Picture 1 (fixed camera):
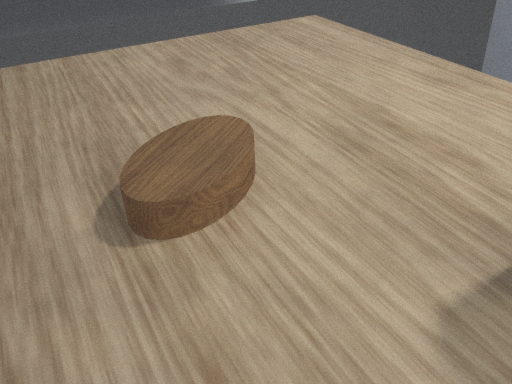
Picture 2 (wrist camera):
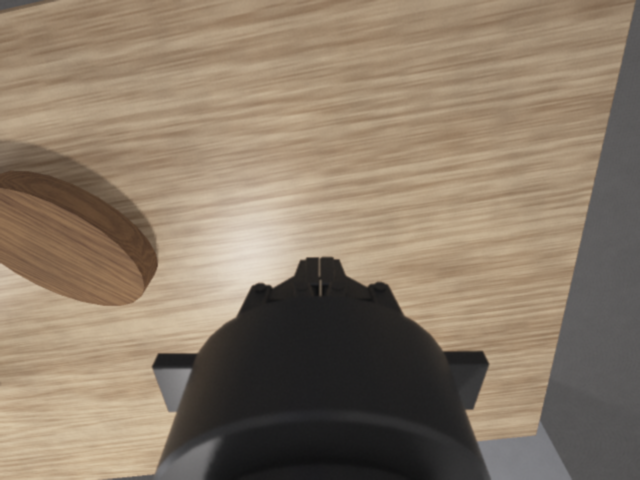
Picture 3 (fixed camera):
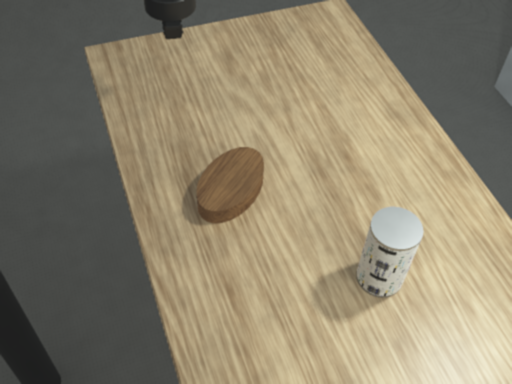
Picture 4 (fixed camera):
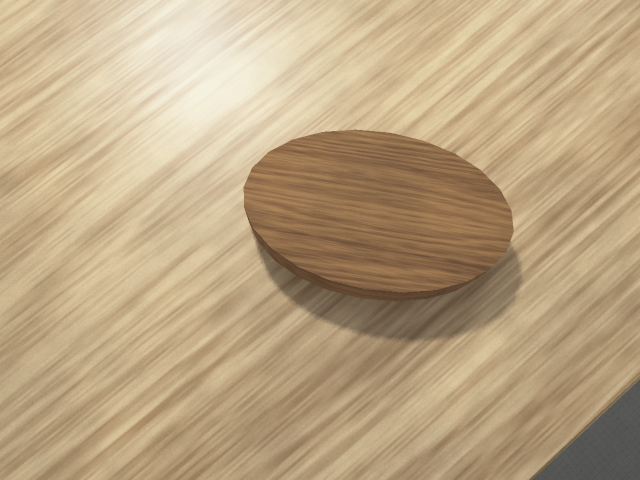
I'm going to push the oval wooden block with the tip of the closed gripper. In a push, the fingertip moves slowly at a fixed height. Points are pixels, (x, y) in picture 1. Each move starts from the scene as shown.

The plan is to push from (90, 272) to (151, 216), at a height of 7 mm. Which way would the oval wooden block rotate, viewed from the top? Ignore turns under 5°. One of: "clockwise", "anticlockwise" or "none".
none

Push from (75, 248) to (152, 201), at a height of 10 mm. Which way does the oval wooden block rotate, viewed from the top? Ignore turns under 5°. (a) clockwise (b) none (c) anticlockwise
b
